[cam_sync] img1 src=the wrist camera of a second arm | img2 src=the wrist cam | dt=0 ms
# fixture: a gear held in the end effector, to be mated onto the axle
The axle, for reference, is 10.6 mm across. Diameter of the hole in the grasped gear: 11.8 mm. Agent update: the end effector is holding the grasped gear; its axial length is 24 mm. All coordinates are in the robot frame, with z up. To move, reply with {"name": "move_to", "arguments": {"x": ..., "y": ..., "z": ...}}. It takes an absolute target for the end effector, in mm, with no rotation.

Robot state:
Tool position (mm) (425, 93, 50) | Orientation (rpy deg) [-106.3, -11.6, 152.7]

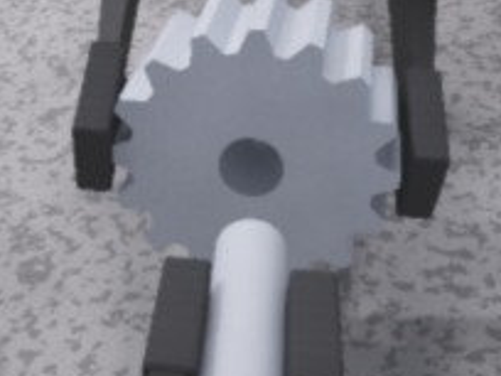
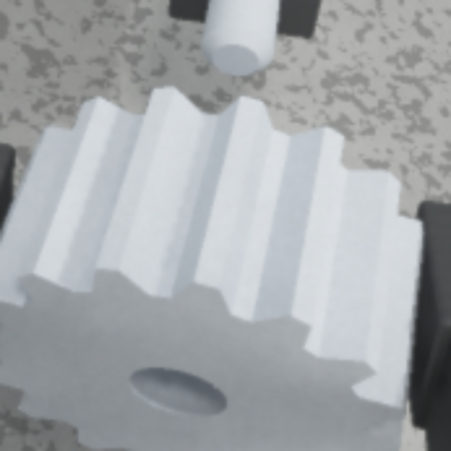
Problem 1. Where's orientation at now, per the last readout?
[-106.3, -11.6, 152.7]
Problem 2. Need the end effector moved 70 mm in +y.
{"name": "move_to", "arguments": {"x": 425, "y": 163, "z": 50}}
